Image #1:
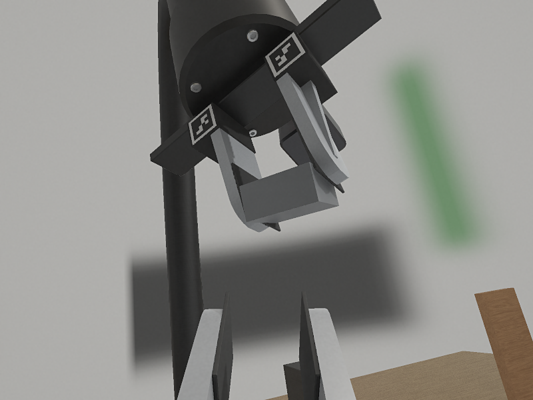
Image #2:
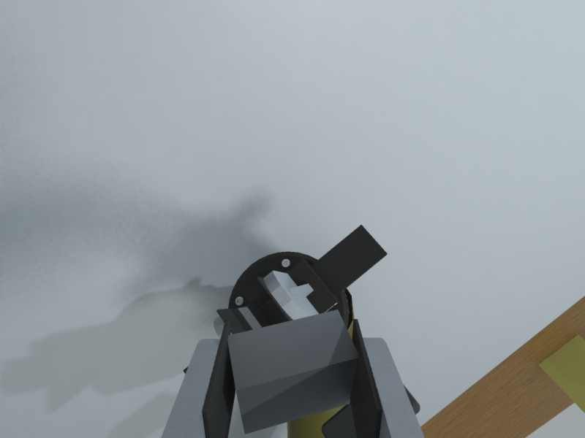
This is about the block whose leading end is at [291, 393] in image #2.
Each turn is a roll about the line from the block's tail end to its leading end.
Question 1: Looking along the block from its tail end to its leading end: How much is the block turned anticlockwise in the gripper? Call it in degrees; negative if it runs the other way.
+15
